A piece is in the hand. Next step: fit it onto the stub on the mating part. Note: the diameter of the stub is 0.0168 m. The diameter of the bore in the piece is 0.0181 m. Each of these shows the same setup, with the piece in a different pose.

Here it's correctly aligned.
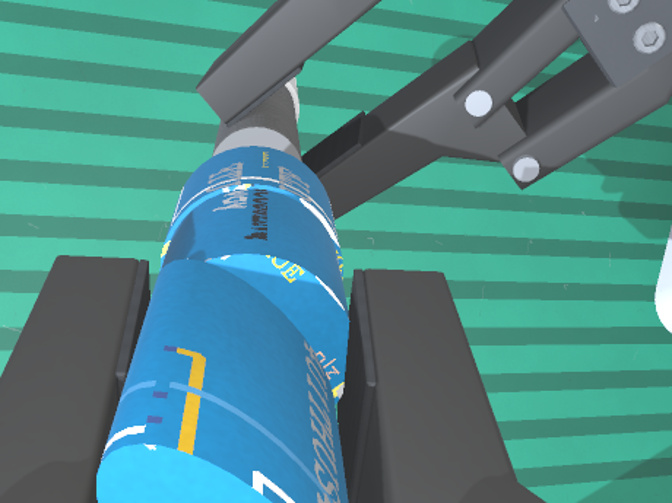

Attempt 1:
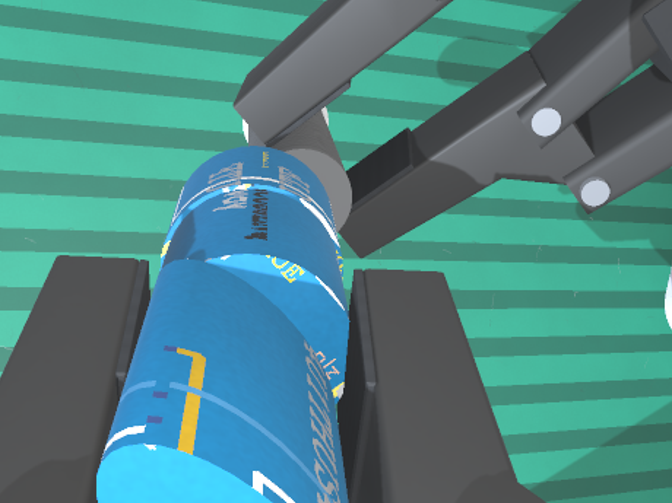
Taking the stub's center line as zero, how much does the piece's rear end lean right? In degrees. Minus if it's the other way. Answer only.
-1
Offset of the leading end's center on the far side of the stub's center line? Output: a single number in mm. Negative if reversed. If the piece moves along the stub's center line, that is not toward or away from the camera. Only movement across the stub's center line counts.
-1.1
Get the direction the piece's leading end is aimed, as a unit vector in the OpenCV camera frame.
[-0.02, -0.40, 0.92]

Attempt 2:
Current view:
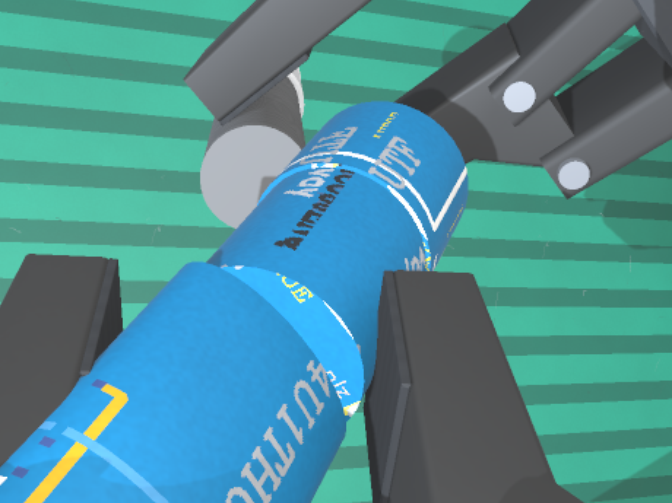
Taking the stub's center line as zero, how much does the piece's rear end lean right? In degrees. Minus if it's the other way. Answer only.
-25
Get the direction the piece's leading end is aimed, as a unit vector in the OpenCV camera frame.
[0.38, -0.54, 0.76]

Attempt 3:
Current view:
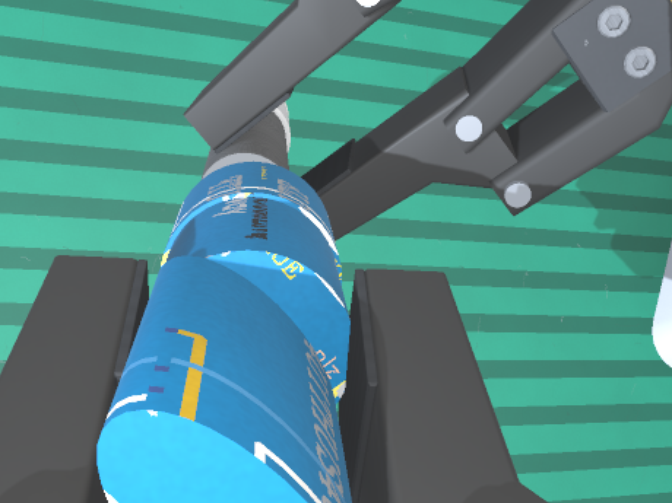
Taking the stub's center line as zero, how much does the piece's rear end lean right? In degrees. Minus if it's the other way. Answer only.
0
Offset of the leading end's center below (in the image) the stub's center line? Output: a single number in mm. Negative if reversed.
-0.3
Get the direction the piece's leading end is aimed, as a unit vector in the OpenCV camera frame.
[-0.02, -0.35, 0.94]

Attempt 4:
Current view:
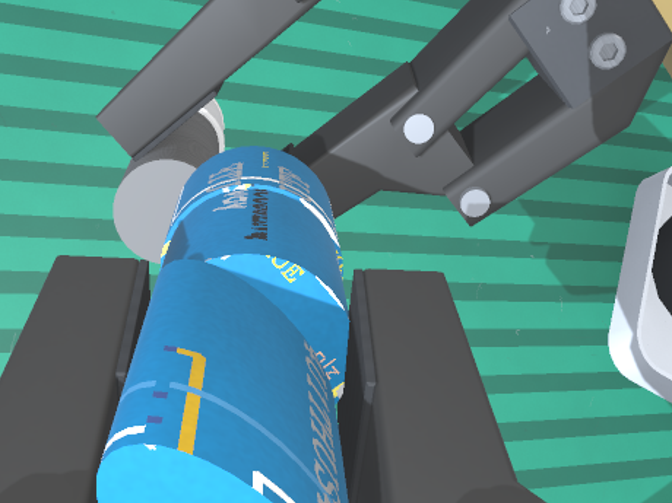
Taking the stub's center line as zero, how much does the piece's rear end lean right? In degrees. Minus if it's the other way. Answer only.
-3
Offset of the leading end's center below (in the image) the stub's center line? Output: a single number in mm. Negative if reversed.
0.4
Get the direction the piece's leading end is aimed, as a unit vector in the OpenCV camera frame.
[-0.02, -0.40, 0.92]

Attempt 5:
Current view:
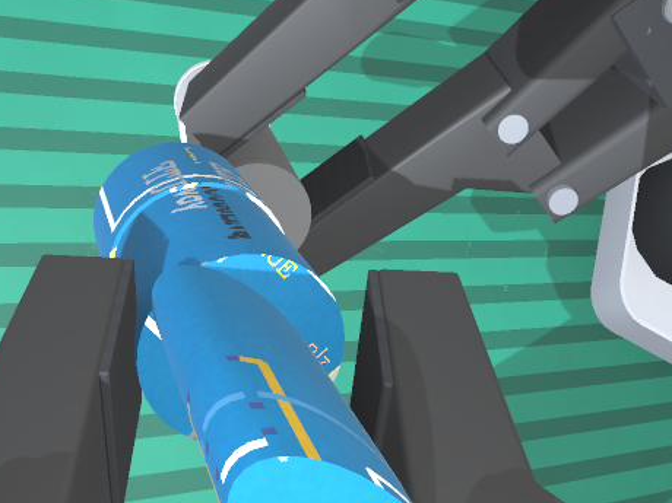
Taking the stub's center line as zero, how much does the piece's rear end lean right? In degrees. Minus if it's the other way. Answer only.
7
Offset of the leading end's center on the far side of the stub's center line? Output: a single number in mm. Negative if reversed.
-3.0
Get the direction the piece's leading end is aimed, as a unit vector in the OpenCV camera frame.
[-0.27, -0.40, 0.87]

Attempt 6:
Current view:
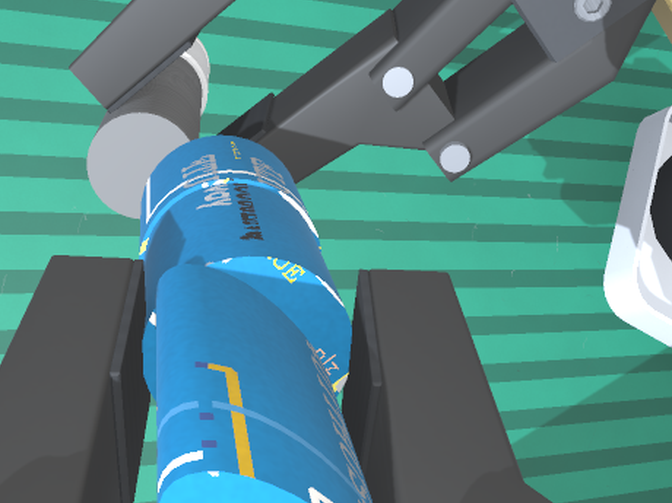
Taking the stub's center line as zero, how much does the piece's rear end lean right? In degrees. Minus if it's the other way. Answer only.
4
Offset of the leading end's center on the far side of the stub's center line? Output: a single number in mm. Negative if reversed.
3.4
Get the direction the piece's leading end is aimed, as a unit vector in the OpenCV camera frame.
[-0.13, -0.43, 0.89]

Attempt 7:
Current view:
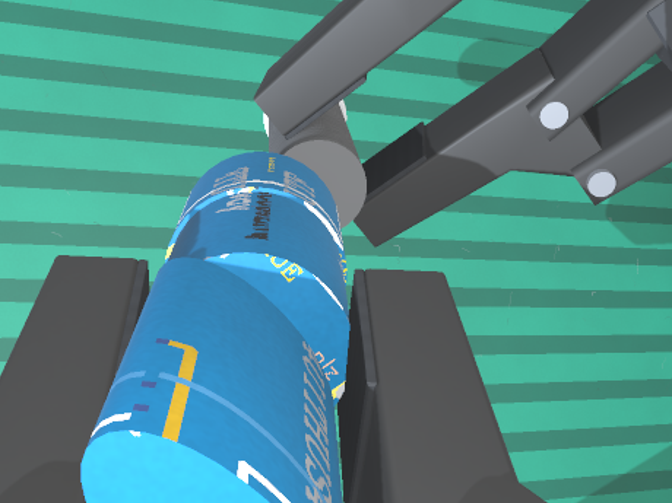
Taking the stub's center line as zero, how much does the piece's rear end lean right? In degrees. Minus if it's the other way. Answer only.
-1
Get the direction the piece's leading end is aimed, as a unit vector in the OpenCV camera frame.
[0.01, -0.38, 0.92]
